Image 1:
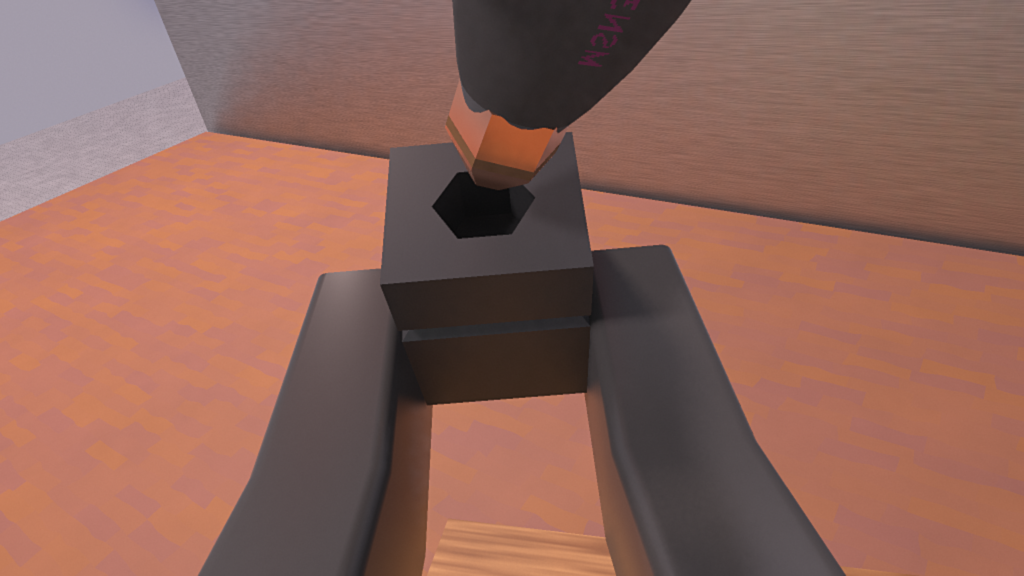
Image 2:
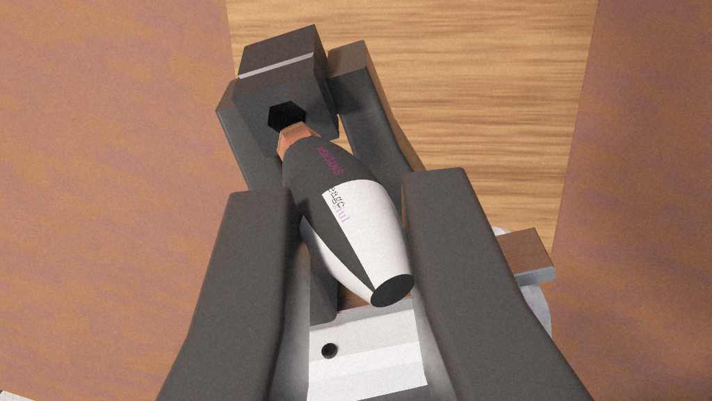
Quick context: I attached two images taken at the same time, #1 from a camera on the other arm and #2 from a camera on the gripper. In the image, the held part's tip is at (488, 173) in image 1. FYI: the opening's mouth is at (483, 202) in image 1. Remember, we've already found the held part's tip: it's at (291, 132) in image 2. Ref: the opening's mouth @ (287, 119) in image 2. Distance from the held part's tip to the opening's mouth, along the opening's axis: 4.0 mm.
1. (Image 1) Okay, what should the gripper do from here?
Tilt the held part's rear end 21° to the left and 4° further from the camera, pivoting on its tip. Twist it 4° anticlockwise, as seen from its rear end. Move the held part 0.7 mm to the left and 0.7 mm further from the camera. Then guide it straight in.
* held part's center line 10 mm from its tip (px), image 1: (527, 75)
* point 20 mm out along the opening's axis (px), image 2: (282, 185)
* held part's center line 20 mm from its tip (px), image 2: (328, 189)
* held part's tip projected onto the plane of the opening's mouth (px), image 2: (292, 120)
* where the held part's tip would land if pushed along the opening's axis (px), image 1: (492, 206)
